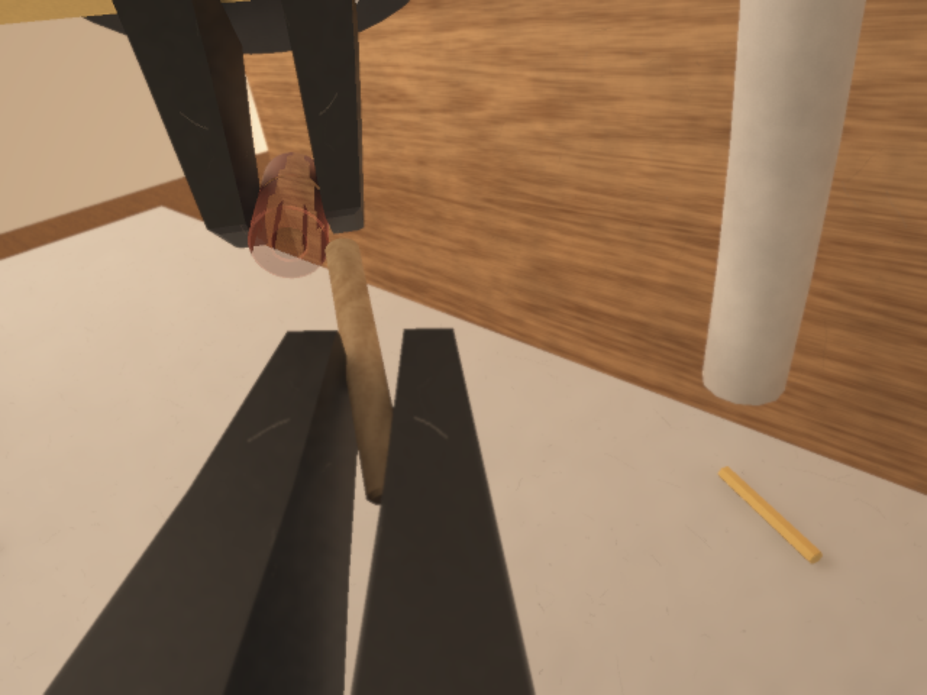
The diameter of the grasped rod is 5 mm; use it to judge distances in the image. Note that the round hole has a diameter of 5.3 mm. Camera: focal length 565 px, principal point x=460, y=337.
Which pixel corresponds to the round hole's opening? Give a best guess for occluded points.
x=289, y=244
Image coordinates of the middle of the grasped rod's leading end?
x=341, y=247
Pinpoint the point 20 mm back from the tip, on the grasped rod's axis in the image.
x=362, y=356
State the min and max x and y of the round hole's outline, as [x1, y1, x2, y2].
[271, 228, 306, 259]
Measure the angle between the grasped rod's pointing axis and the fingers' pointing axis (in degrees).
15
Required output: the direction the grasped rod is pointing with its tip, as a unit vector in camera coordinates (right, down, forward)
[-0.25, -0.80, 0.55]
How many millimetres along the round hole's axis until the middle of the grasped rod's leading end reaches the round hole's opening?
5.0 mm
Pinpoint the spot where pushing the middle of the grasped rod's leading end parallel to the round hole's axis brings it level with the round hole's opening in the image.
x=340, y=234
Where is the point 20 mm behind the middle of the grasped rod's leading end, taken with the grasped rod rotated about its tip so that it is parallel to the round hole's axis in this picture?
x=347, y=313
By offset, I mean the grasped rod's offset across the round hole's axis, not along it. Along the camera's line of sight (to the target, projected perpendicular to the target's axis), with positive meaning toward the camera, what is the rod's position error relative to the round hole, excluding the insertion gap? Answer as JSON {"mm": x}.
{"mm": 2.0}
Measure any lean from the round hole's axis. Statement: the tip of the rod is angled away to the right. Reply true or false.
false
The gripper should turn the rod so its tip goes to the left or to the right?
So the tip goes to the right.
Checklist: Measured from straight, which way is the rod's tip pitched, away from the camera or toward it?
The tip is pitched 21° toward the camera.
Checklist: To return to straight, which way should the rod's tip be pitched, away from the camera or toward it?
The tip should be pitched 21° away from the camera.
